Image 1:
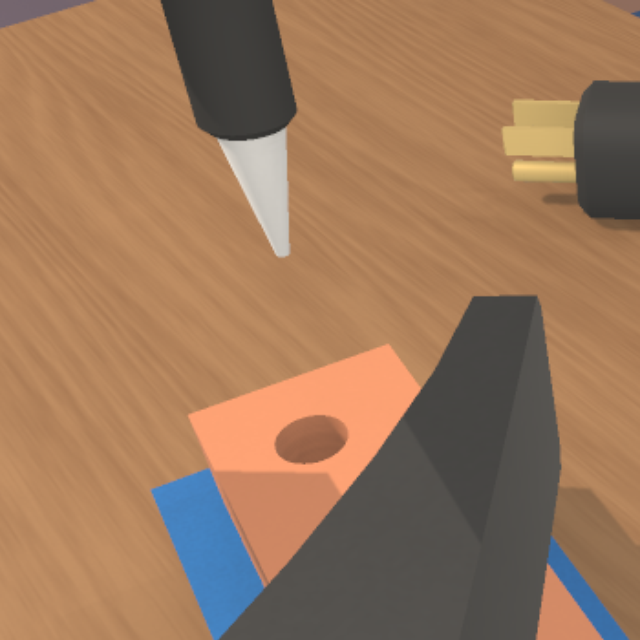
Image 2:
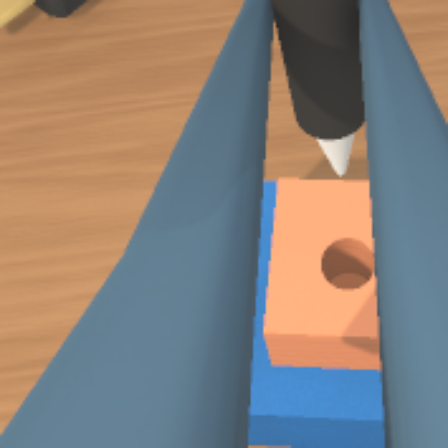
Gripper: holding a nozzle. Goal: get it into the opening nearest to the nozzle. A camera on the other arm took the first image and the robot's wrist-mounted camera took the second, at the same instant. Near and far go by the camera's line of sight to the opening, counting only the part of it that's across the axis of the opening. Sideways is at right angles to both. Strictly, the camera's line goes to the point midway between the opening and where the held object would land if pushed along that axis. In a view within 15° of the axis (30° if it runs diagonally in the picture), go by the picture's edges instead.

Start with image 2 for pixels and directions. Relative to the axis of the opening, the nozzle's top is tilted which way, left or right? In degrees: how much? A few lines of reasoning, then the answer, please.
Leading end at x=341, y=171
30 mm back along its center line: x=322, y=53
If it were straight, that would be at x=335, y=60
The difference has a component of 12.6 px left
At about 7.36 px/mm, that's 12.6 / 7.36 = 1.7 mm
Its top leans asin(1.7 / 30) = 3° that way, so its leading end points right
Answer: Left, 3°
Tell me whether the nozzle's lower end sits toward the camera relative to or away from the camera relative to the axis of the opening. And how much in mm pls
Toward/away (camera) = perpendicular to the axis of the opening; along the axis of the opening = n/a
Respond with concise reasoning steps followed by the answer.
Image 2: leading end at x=341, y=171, opening at x=347, y=263
Image 1: leading end at x=282, y=253, opening at x=311, y=439
Let g be the gap along the axis, d the offset away from image 2's camera, and s the offset to the right in image 2
s ≈ -0.5 mm
In image 2 it looks 14.4 mm out along the axis: 0.4 g + 0.92 d = 14.4
In image 1 it looks 22.3 mm out along the axis: 0.77 g + 0.14 d - 0.62 s = 22.3
Solving: g = 27.9 mm, d = 3.5 mm
Answer: Away, 3.5 mm
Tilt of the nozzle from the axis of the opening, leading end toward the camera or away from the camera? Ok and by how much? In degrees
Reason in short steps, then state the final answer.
If it were straight, the nozzle would be seen about 29° from end-on
It's seen about 32° from end-on
Its top leans 32 - 29 = 3° away from the camera, so its leading end points toward the camera
Answer: Toward, 3°
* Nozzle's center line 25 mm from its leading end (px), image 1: x=228, y=42
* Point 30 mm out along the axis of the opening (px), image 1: x=251, y=250
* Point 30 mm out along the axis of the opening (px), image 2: x=344, y=184
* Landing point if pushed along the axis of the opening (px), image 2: x=344, y=245
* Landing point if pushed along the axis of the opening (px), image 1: x=334, y=427
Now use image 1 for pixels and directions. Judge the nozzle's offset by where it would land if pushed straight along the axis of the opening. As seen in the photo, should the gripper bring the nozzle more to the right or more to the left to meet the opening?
It should bring it more to the left.
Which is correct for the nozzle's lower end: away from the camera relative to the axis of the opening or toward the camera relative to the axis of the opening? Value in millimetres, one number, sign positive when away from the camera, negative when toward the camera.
+1.3
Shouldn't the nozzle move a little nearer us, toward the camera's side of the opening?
Yes
